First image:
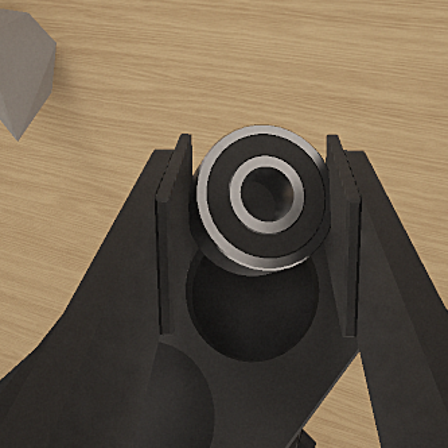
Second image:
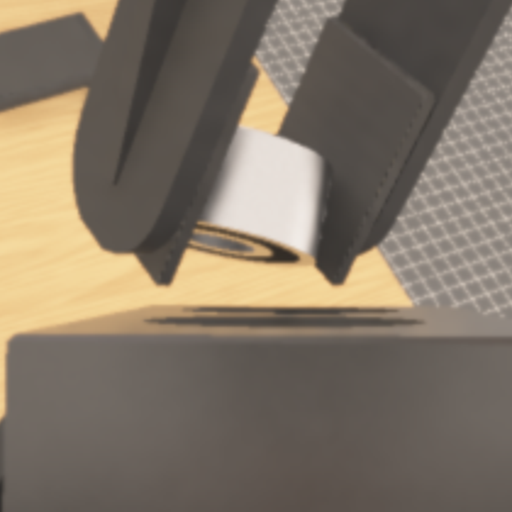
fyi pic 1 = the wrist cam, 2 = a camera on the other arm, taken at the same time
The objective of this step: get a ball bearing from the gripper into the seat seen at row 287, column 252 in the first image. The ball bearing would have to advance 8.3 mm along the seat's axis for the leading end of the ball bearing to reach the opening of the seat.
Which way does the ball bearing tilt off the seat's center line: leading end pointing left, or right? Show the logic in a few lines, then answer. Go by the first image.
Leading end at (251, 206)
10 mm back along its center line: (263, 196)
If it were straight, that would be at (250, 195)
The difference has a component of 13.6 px right
At about 5.58 px/mm, that's 13.6 / 5.58 = 2.4 mm
Its tail end leans asin(2.4 / 10) = 14° that way, so its leading end points left
So: left
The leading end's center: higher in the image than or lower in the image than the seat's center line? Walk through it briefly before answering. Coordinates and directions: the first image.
Leading end at (251, 206), seat at (252, 287)
Gap along the axis ≈ 8.3 mm
Pushed straight in, it lands at (251, 214)
Its miss has a component of 73.7 px up in the image
Scale that way ≈ 5.16 px/mm
Offset = 73.7 / 5.16 = 14.3 mm
So: higher
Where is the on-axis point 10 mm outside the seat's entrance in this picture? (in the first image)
(251, 283)
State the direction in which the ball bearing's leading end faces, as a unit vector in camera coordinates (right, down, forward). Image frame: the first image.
[-0.22, 0.38, 0.90]
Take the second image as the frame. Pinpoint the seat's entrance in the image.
(290, 309)
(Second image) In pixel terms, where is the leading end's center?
(218, 242)
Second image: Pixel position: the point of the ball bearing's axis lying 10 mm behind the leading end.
(234, 169)
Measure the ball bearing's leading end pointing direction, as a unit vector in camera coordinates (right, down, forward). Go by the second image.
[-0.20, 0.96, -0.19]
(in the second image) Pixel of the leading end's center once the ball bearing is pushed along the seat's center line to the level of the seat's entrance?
(218, 306)
